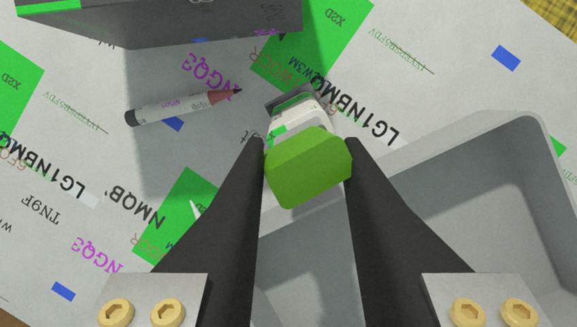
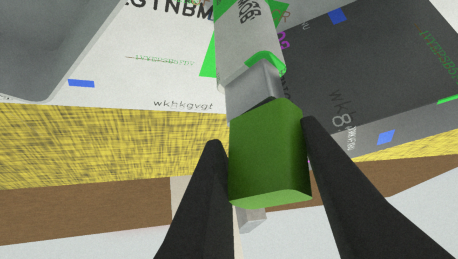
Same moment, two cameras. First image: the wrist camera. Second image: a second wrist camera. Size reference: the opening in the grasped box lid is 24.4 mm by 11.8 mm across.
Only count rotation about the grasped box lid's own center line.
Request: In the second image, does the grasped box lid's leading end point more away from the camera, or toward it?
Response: away

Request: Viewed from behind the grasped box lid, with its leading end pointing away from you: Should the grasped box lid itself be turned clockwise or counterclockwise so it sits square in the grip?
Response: clockwise

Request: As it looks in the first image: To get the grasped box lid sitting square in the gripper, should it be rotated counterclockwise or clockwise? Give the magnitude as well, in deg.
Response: 27° clockwise

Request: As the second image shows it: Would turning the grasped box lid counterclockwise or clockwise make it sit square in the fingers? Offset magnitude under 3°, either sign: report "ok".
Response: clockwise

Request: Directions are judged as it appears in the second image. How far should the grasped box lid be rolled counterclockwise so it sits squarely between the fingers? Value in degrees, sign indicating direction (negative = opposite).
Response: -27
